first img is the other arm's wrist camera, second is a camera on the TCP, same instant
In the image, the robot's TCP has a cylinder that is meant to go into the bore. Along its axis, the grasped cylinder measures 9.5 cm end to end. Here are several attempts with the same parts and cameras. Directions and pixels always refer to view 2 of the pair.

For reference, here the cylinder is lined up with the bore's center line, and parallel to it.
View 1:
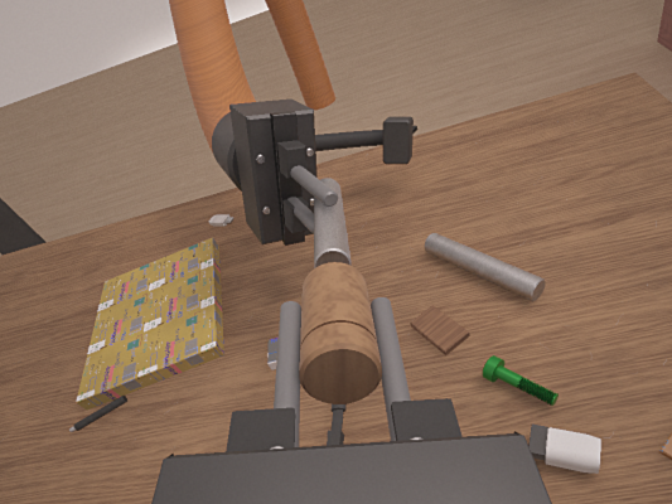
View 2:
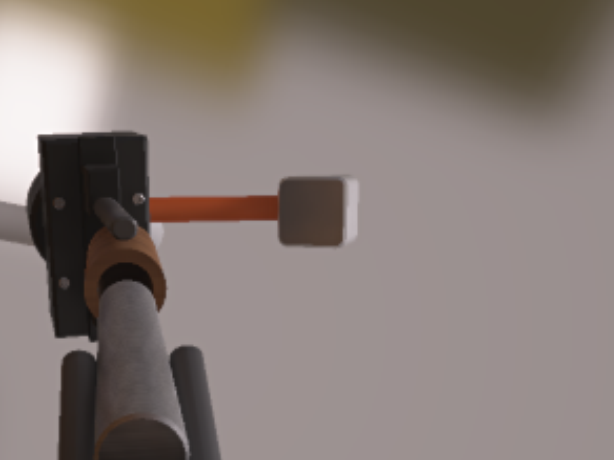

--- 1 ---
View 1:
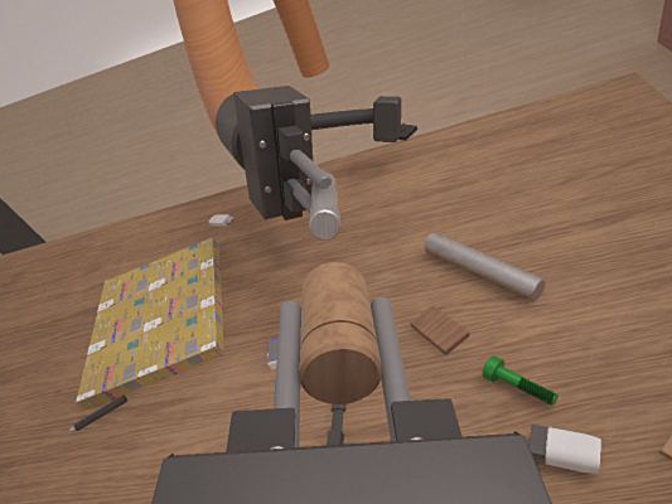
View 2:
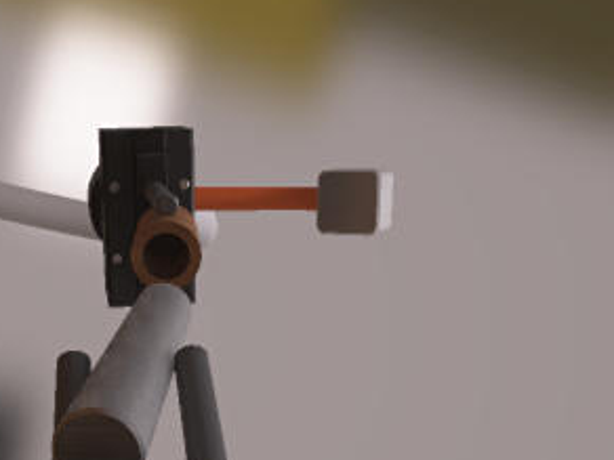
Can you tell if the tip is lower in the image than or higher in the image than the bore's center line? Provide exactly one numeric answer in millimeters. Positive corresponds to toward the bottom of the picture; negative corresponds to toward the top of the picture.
2.6
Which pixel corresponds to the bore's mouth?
[166, 256]
